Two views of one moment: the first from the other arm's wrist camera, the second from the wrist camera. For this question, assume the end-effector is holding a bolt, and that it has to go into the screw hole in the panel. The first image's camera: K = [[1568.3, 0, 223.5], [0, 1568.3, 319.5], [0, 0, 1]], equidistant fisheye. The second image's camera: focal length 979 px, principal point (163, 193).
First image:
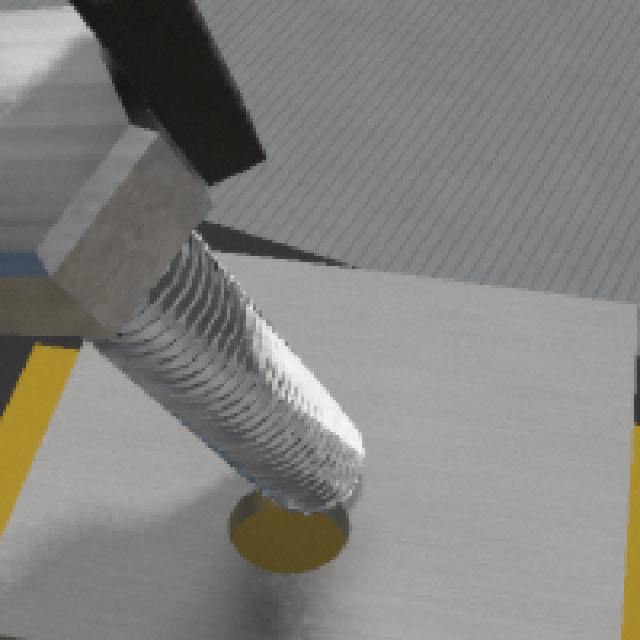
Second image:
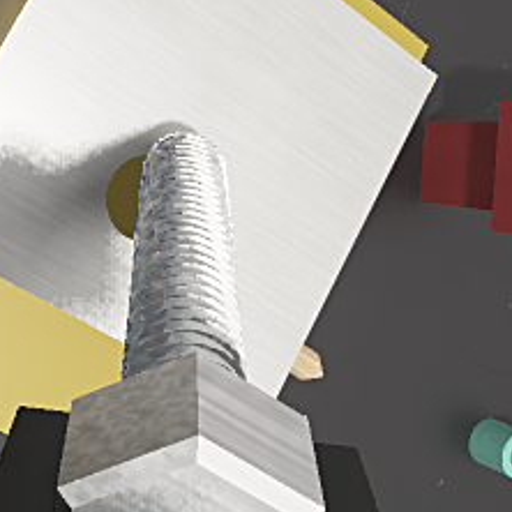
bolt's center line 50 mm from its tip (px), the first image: (222, 370)
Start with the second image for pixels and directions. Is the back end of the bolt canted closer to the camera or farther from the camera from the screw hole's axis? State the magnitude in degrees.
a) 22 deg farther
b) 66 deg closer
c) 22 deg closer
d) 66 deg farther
c
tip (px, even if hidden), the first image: (310, 461)
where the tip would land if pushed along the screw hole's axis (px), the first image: (310, 488)
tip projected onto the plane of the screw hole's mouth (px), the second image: (171, 168)
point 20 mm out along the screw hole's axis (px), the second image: (182, 205)
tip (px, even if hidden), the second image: (184, 169)
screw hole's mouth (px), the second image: (147, 198)
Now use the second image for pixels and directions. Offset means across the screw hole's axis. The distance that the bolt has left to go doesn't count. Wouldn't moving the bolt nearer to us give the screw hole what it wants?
Yes
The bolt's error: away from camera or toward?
Away from the camera.
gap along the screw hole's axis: 6.8 mm
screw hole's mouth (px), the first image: (289, 526)
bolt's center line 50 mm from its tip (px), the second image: (184, 266)
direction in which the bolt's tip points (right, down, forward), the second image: [0.02, -0.39, 0.92]
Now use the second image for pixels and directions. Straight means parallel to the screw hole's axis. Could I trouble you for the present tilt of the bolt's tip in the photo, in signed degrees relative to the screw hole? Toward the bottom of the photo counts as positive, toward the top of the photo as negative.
-22°
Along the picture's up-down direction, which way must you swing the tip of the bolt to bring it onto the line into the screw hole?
Downward
